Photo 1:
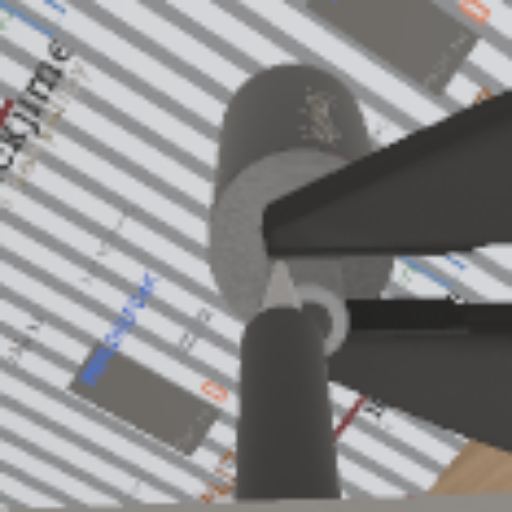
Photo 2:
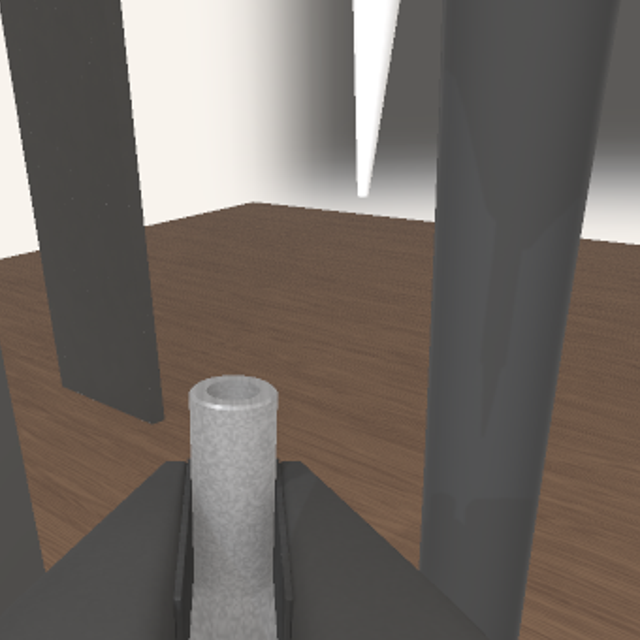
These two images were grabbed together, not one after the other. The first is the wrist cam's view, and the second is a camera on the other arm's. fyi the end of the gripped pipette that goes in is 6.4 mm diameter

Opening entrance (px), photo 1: (307, 324)
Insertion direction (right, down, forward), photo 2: [0.00, 0.90, 0.44]
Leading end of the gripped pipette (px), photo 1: (280, 265)
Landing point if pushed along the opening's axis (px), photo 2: (350, 378)
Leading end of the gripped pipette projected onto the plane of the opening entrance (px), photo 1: (278, 214)
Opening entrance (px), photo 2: (233, 390)
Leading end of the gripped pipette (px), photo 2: (362, 195)
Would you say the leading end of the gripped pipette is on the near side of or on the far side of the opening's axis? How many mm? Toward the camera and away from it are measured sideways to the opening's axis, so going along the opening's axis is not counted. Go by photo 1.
15.9 mm to the near side
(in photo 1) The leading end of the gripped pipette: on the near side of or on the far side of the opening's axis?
Near side
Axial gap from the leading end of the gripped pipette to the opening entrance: 23.6 mm
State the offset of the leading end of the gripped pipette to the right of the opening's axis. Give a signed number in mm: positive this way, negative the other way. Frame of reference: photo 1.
-3.2
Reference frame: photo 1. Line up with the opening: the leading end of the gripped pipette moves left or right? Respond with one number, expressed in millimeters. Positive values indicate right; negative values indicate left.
3.2
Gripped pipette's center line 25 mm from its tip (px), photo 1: (282, 334)
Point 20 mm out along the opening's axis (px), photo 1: (311, 375)
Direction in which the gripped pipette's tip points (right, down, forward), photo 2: [0.00, 0.90, 0.44]
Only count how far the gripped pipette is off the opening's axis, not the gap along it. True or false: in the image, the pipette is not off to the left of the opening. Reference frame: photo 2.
True
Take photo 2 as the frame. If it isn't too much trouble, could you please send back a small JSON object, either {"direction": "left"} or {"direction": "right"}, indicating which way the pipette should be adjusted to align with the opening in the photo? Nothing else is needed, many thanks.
{"direction": "left"}
